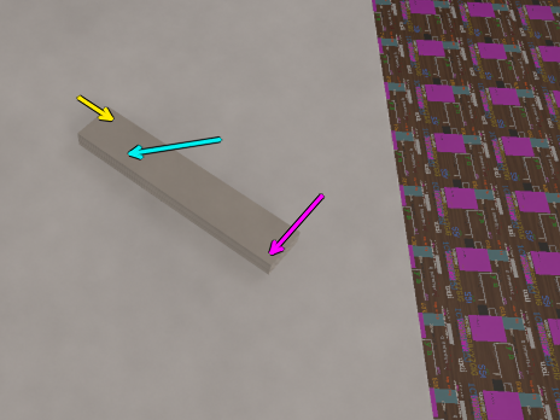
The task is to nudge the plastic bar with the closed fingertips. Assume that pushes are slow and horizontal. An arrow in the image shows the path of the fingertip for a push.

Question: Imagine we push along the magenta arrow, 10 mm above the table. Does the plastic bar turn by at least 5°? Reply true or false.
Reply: true
